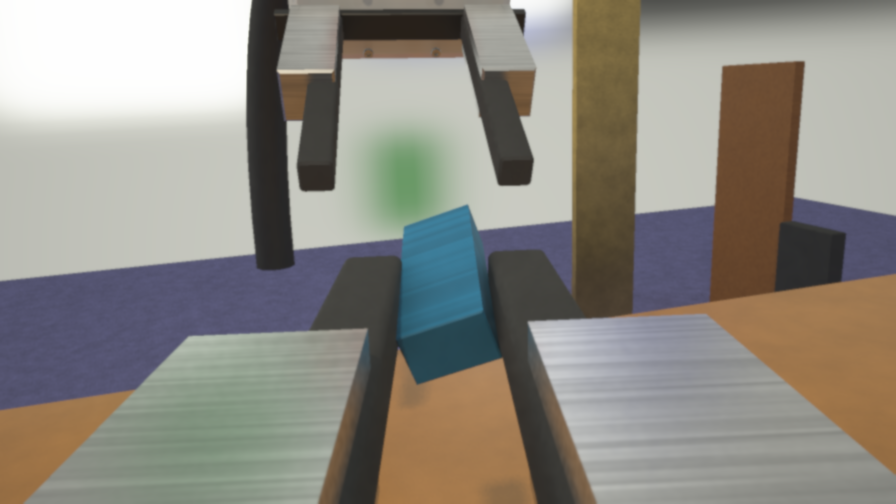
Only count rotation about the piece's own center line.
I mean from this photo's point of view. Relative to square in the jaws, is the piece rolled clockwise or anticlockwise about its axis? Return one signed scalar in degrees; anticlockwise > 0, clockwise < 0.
18
